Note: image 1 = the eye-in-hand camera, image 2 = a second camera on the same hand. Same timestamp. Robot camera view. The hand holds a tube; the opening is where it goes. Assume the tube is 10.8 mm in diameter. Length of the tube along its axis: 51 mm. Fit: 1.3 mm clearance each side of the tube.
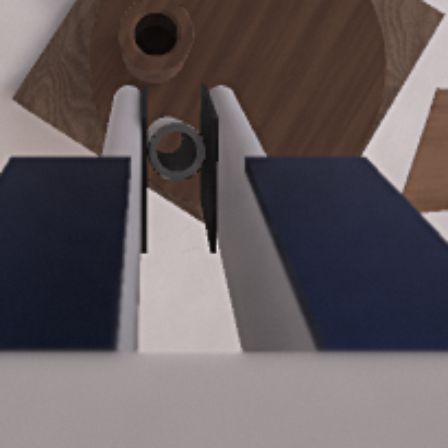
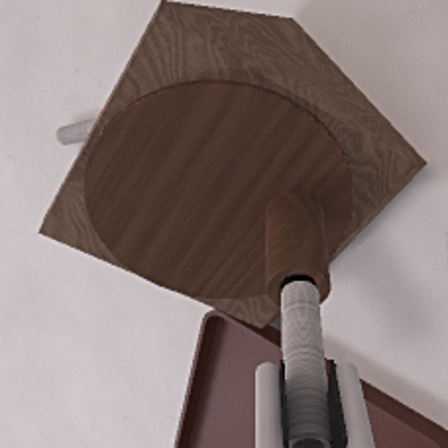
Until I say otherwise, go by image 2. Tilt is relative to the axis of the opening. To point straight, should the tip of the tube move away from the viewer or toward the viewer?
toward
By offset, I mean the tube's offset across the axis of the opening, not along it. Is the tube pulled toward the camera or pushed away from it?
pulled
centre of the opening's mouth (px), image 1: (156,33)
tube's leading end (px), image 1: (167,138)
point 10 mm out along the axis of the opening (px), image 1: (156,28)
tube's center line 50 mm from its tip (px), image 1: (176,151)
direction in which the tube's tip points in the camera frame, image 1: [-0.01, 0.07, 1.00]
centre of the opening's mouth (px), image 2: (298,289)
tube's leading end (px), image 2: (299,295)
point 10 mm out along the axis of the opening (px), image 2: (299,310)
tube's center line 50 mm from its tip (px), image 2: (308,442)
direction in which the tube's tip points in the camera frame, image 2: [0.01, -0.63, 0.78]
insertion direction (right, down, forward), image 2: [0.00, -0.67, 0.74]
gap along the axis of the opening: 33.9 mm
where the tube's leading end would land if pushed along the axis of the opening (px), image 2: (295,220)
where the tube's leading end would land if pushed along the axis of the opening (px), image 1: (164,139)
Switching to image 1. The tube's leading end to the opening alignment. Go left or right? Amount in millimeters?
left, 2.3 mm
